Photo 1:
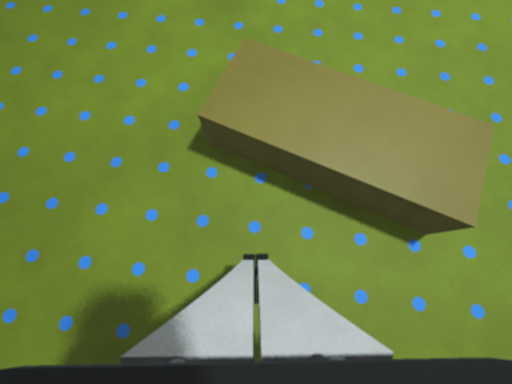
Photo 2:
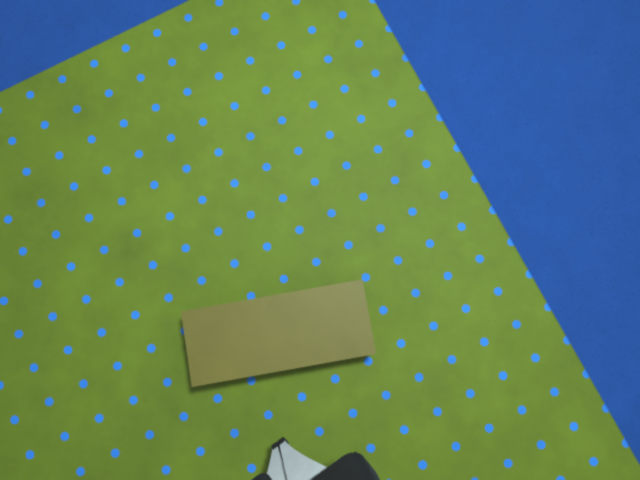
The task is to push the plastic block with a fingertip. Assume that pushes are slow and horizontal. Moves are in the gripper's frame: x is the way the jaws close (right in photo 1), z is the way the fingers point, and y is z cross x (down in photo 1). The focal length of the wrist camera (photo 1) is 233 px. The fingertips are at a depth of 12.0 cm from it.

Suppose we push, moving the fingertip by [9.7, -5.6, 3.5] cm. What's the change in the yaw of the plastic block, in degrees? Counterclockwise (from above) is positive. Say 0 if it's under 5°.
27

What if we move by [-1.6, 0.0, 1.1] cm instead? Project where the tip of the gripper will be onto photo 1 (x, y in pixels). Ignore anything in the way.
[227, 250]

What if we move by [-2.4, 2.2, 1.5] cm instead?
[215, 279]

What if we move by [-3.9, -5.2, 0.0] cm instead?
[168, 161]
